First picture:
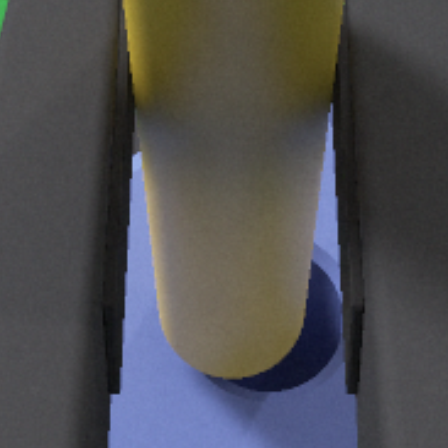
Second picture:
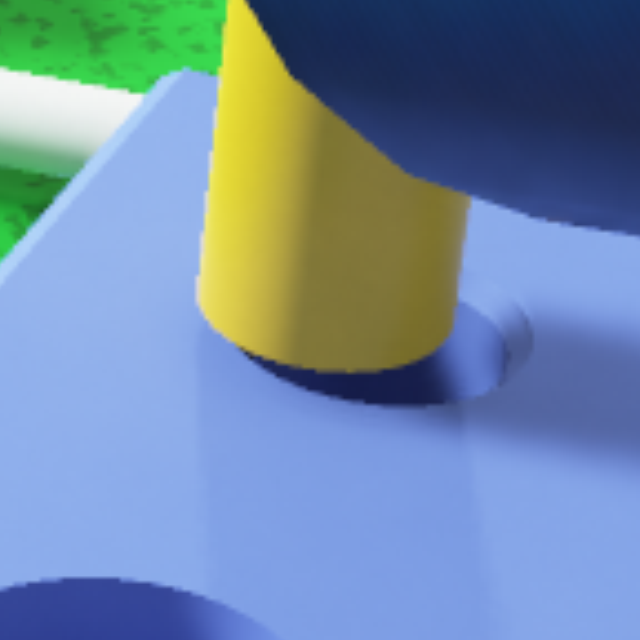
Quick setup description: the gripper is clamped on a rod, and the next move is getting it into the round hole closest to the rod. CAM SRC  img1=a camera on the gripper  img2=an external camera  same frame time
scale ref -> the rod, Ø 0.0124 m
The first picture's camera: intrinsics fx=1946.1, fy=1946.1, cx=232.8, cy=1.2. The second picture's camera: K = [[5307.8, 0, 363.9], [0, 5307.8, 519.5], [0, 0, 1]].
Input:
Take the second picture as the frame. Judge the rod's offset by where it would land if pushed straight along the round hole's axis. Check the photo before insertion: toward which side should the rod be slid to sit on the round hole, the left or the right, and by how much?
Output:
The right, 3 mm
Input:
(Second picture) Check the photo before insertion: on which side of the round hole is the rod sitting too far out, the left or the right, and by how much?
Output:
The left, 3 mm
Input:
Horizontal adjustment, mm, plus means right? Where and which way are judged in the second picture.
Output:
3 mm
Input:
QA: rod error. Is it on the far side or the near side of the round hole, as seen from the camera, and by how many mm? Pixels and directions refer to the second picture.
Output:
Near side, 2 mm
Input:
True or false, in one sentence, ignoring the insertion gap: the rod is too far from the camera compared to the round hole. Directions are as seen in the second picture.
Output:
False, it is not too far from the camera.
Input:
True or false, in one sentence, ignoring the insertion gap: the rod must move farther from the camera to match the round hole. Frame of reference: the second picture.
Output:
True, it must move farther from the camera.
